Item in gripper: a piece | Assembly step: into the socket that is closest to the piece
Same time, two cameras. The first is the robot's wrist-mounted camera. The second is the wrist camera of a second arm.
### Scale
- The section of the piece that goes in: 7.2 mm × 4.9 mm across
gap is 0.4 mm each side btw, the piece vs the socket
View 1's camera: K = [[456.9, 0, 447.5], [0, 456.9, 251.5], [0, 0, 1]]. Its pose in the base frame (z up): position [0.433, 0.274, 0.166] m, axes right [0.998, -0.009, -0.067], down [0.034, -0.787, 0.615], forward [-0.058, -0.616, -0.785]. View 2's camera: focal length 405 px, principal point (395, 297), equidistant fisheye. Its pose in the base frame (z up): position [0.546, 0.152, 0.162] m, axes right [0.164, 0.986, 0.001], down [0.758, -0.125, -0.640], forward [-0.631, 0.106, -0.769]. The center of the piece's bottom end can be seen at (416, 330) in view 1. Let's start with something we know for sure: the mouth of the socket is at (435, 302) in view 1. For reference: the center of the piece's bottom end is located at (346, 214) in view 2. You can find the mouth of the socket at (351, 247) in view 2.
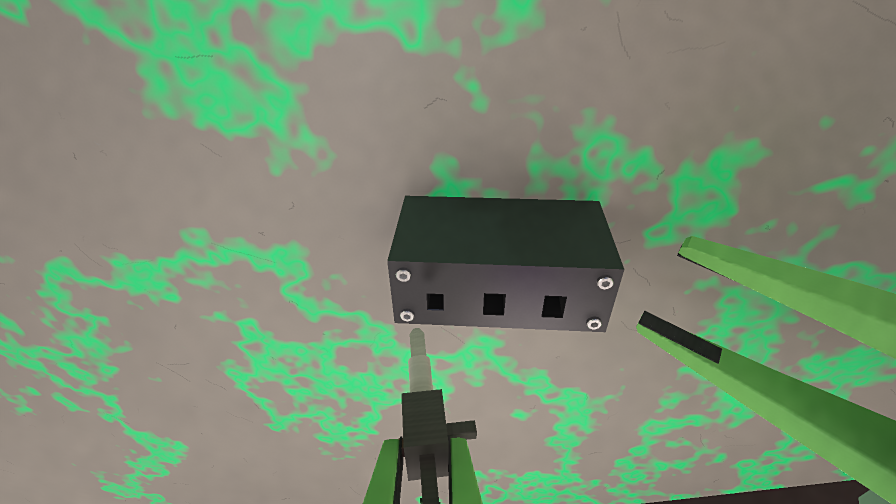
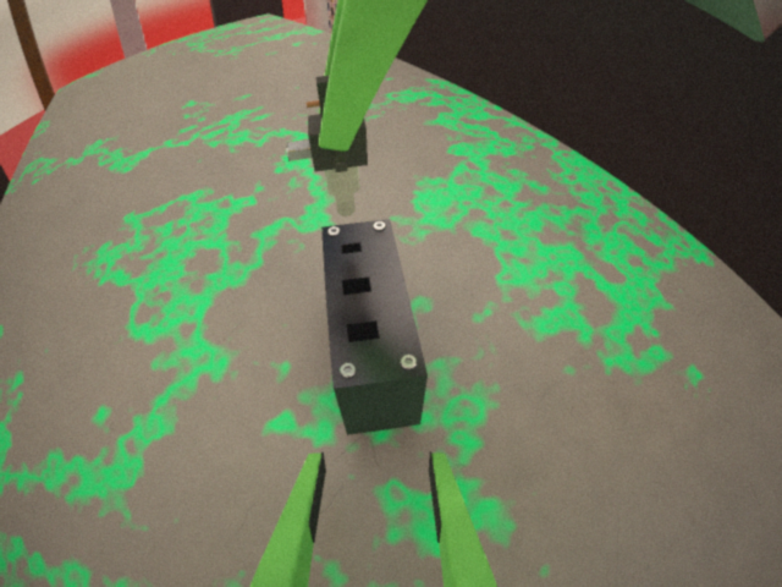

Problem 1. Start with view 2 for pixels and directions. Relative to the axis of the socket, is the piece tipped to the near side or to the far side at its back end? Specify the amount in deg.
10° to the near side
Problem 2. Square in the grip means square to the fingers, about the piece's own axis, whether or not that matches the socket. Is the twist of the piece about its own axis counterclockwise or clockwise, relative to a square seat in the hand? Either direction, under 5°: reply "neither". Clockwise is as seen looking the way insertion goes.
neither
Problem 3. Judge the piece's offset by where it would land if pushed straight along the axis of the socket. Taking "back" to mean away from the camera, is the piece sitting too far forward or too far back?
too far back
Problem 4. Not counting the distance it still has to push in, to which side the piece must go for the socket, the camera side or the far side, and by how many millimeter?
To the camera side, 5.3 mm.
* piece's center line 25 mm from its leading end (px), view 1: (421, 392)
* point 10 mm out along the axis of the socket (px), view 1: (432, 321)
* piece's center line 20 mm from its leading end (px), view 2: (342, 179)
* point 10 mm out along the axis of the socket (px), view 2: (349, 230)
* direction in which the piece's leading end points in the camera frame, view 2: [-0.02, 0.49, 0.87]
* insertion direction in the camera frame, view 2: [0.00, 0.64, 0.77]
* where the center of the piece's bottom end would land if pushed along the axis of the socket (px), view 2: (349, 239)
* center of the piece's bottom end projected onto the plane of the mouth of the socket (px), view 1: (421, 302)
